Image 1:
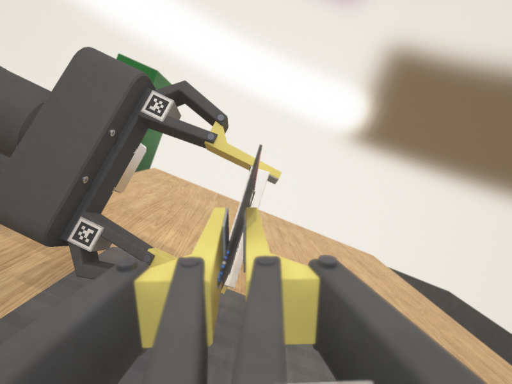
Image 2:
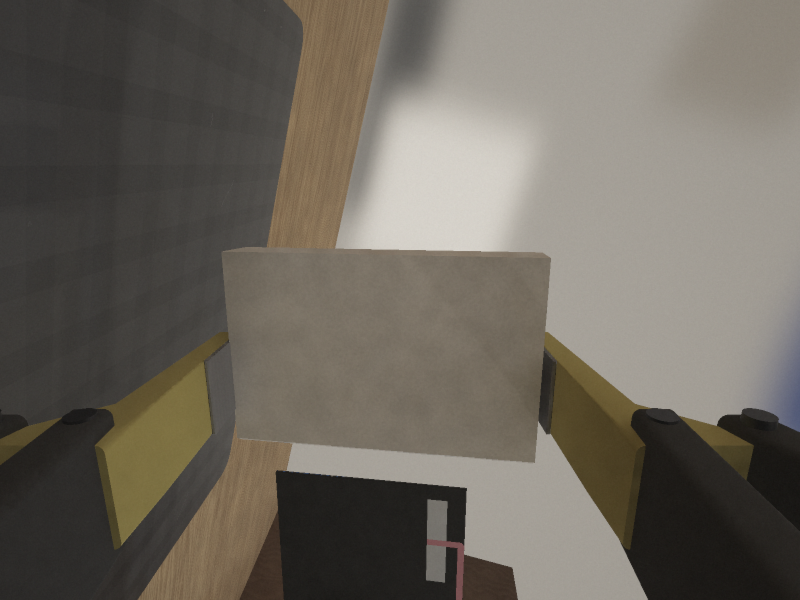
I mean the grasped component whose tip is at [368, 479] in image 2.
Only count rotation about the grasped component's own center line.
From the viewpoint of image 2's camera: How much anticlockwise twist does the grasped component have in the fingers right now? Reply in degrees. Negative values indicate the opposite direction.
17.5
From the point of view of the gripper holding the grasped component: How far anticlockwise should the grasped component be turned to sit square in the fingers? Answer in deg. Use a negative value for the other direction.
17.5
